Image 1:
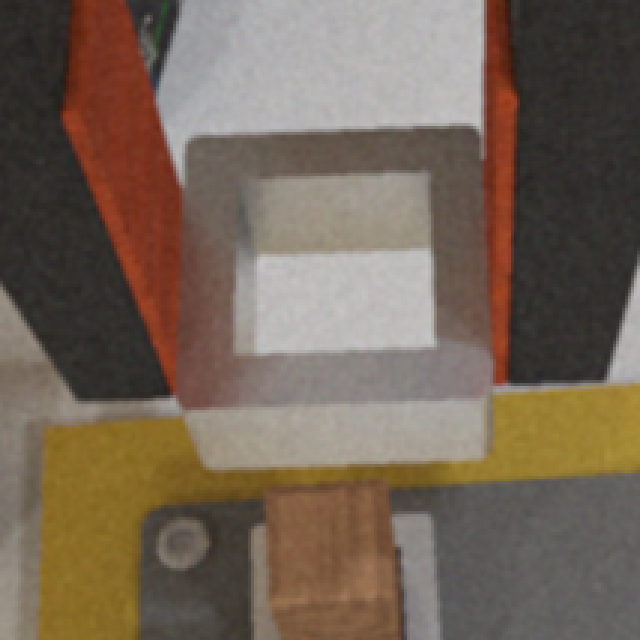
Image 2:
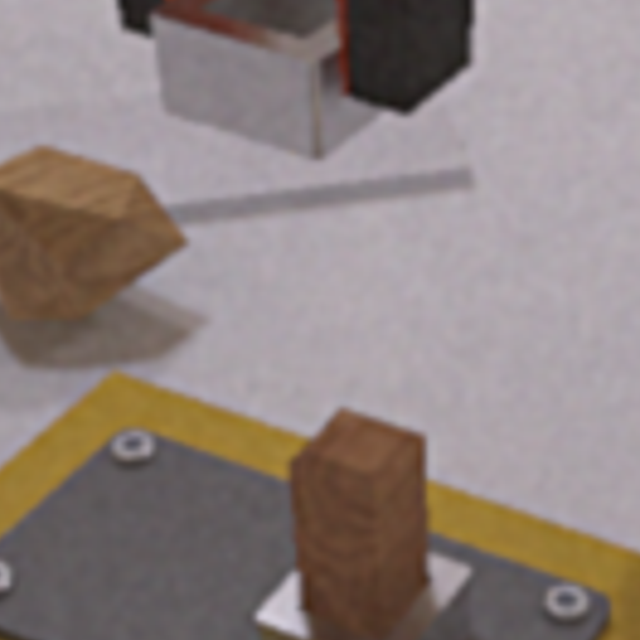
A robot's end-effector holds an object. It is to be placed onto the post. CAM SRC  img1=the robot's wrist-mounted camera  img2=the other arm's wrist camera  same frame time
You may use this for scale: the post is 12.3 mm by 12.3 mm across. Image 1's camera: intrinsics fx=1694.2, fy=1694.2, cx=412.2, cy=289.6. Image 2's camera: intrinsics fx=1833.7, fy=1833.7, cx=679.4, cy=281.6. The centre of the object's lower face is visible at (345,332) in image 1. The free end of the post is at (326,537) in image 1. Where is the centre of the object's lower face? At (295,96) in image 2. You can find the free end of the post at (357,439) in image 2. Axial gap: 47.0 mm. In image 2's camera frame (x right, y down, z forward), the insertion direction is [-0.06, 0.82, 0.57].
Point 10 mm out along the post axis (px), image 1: (318,504)
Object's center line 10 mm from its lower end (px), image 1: (335,272)
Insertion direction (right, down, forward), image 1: [0.03, 0.44, 0.90]
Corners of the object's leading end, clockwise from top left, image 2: (158,112), (274,36), (427,81), (320,164)
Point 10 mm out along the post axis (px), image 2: (353,375)
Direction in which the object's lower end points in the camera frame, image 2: [-0.06, 0.82, 0.57]
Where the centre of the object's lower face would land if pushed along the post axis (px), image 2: (319,429)
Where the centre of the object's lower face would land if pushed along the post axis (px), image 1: (378,529)
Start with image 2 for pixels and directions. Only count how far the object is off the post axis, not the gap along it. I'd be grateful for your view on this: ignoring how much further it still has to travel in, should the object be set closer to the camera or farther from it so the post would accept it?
closer
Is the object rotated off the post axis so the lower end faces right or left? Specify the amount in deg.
0.0°
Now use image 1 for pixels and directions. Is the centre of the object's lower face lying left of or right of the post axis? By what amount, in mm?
Right, 5.2 mm
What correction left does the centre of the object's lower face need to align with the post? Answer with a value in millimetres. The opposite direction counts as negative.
5.2
